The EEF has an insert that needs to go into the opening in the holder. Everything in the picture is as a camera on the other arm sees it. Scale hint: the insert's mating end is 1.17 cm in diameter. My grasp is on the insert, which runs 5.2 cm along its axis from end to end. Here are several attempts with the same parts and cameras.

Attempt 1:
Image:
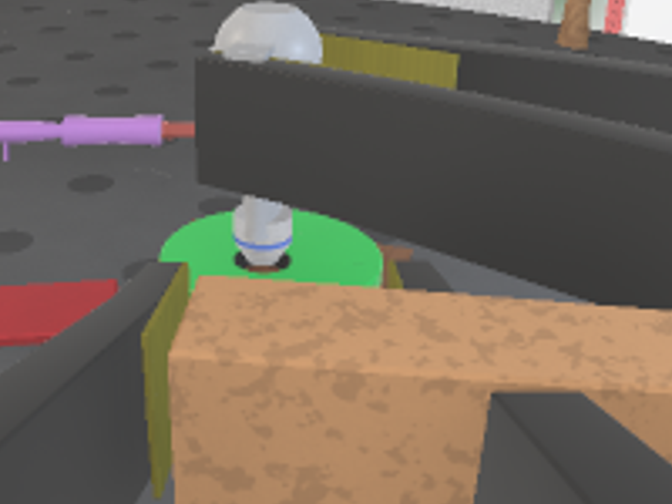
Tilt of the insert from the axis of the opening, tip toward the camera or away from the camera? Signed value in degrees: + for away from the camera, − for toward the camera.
0.0
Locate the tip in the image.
[262, 259]

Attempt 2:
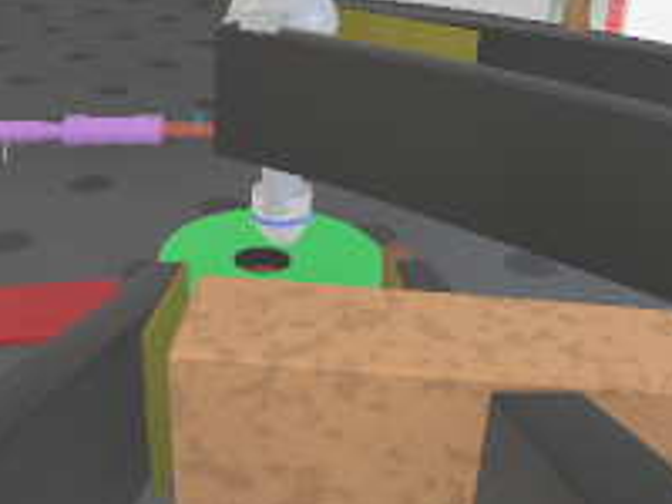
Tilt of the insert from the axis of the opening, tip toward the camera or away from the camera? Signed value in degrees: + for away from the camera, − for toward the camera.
-2.2
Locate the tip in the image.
[281, 238]

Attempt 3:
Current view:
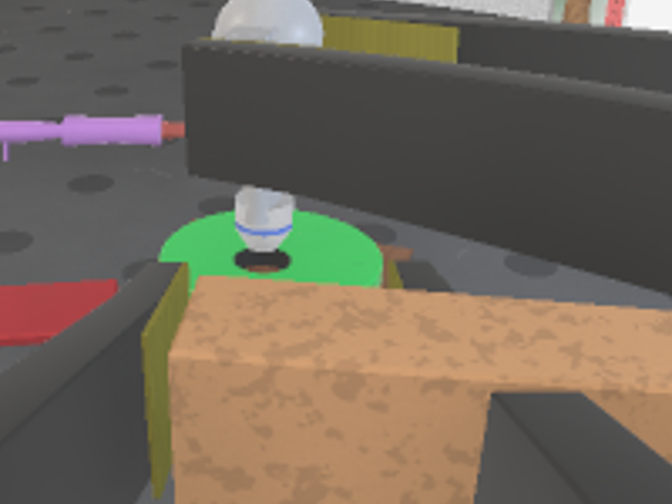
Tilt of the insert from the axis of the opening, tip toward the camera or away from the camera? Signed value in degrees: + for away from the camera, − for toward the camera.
-0.1
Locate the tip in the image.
[263, 245]

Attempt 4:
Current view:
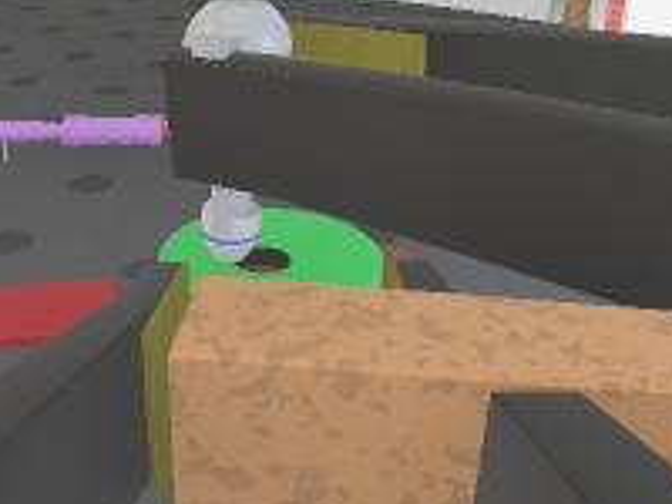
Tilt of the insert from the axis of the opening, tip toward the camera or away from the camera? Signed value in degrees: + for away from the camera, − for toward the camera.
-2.3
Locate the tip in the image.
[229, 255]

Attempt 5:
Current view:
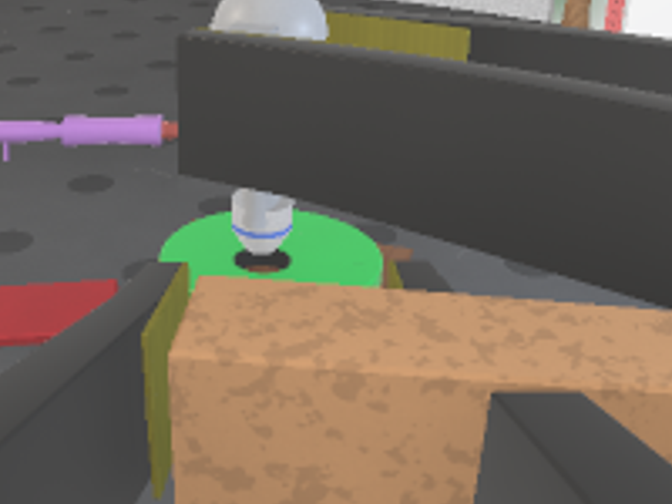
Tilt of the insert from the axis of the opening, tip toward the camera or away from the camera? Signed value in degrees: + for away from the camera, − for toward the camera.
+2.8
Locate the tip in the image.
[260, 246]

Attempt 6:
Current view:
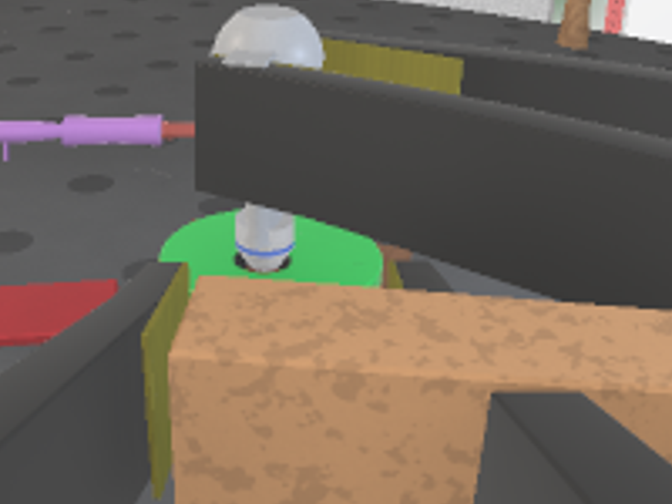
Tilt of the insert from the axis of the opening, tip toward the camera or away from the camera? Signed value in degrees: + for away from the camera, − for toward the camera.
+2.3
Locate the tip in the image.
[264, 263]

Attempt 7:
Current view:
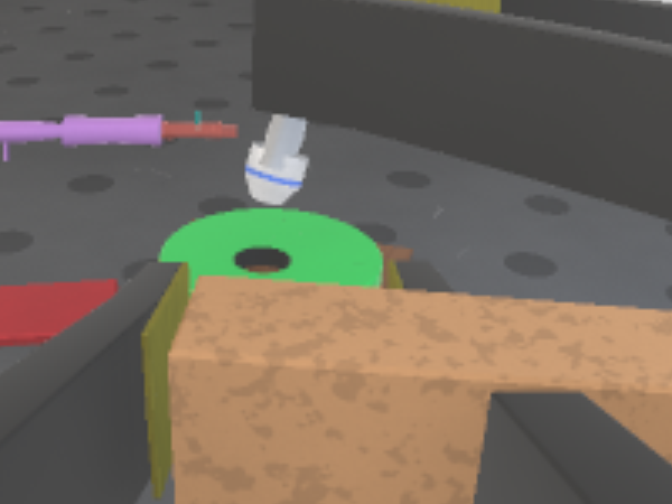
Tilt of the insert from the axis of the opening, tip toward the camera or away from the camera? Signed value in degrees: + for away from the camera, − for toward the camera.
-13.3
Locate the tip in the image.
[266, 200]

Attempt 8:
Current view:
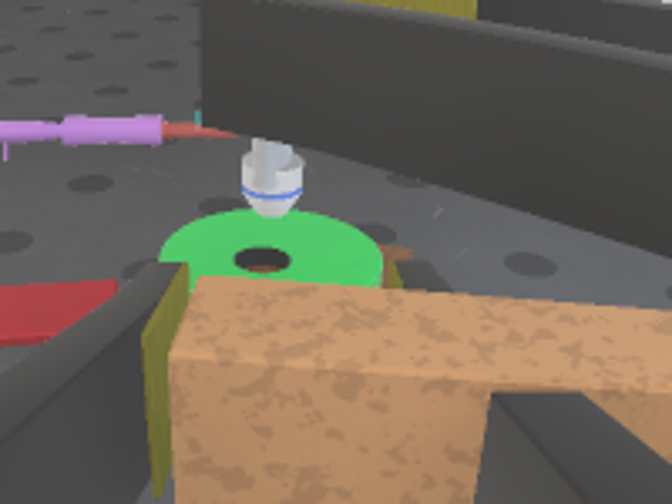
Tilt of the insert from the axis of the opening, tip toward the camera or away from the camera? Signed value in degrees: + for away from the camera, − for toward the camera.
+1.2
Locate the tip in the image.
[271, 210]
